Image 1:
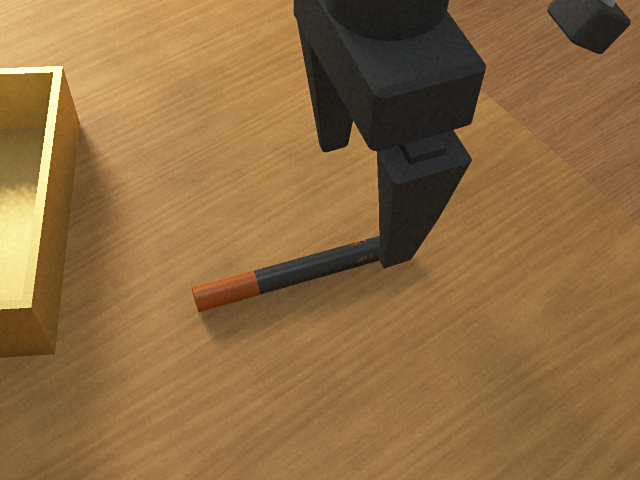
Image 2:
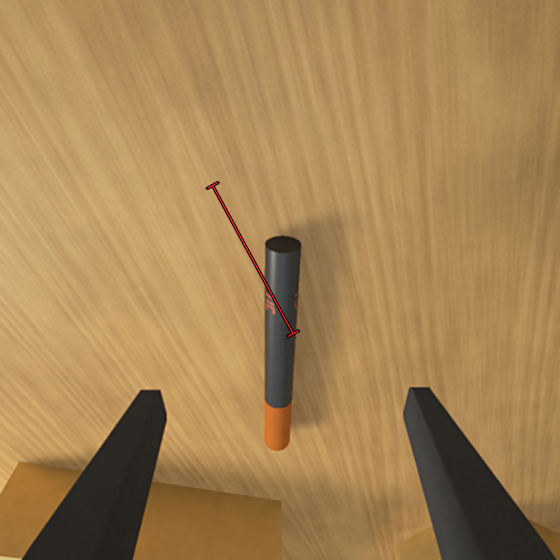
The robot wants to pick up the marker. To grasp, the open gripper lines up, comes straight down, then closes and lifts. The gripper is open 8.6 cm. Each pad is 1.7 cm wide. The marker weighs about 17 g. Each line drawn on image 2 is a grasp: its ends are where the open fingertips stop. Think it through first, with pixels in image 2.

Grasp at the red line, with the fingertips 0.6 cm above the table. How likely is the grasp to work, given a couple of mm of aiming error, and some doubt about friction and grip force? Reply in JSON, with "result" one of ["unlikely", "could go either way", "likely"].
Open fingertips: (212, 185) and (293, 333)
Way in: a finger hits the marker at (281, 350).
Answer: {"result": "unlikely"}
